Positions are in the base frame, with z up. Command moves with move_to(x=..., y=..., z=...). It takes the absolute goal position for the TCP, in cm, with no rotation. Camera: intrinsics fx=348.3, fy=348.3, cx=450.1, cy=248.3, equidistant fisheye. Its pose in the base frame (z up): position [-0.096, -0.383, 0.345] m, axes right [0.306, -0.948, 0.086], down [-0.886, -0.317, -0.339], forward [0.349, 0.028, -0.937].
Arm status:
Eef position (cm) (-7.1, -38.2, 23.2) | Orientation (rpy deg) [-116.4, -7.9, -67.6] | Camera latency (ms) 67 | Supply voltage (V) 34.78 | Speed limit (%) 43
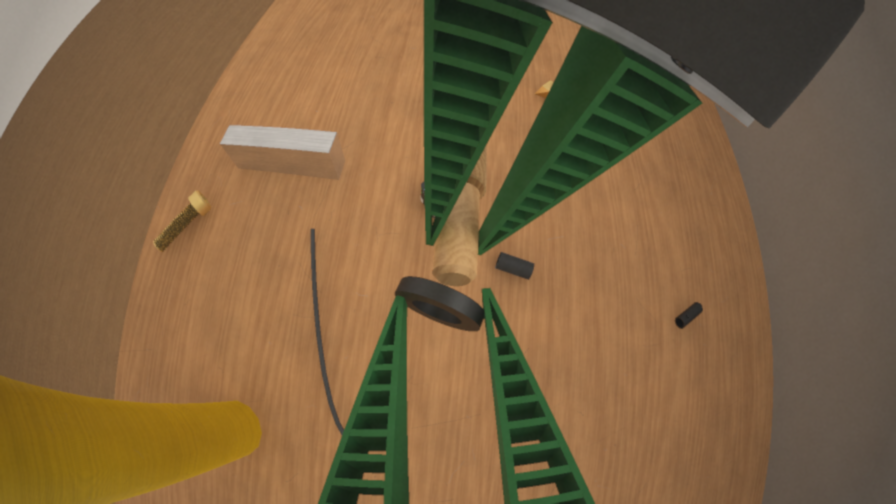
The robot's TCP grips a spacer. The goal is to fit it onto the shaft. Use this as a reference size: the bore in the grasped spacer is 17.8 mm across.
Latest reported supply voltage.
34.78 V
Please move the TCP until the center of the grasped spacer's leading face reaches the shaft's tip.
move_to(x=-6.4, y=-38.4, z=23.3)
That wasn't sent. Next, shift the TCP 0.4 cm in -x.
move_to(x=-7.5, y=-38.2, z=23.2)
